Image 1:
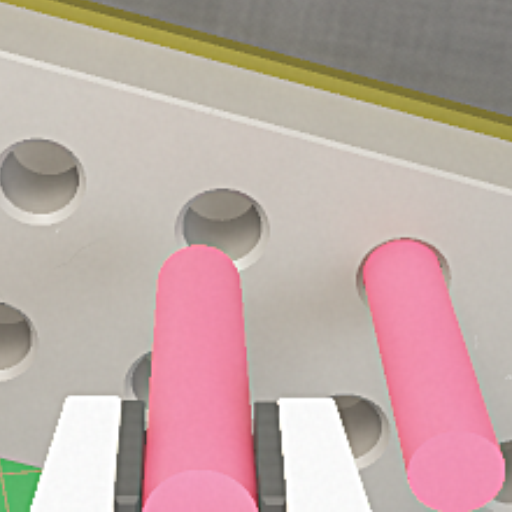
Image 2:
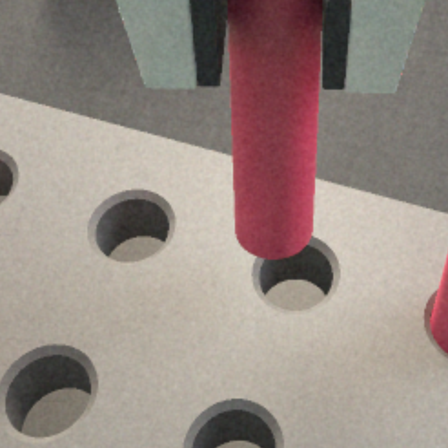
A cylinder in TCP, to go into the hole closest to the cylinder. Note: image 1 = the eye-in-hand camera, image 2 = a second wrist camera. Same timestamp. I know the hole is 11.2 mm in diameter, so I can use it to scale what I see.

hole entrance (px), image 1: [222, 231]
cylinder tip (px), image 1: [199, 285]
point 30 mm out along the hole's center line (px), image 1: [227, 366]
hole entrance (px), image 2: [296, 272]
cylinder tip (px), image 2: [274, 227]
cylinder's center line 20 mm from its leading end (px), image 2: [274, 124]
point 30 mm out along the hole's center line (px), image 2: [300, 155]
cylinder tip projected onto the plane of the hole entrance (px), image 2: [274, 273]
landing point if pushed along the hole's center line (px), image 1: [198, 232]
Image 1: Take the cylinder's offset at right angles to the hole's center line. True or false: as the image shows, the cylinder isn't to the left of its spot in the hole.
False
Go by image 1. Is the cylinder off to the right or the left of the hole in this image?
The left
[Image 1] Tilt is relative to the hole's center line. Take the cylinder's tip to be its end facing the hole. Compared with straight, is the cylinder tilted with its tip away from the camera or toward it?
It's tilted with its tip away from the camera.
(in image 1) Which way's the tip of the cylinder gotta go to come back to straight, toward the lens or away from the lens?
Toward
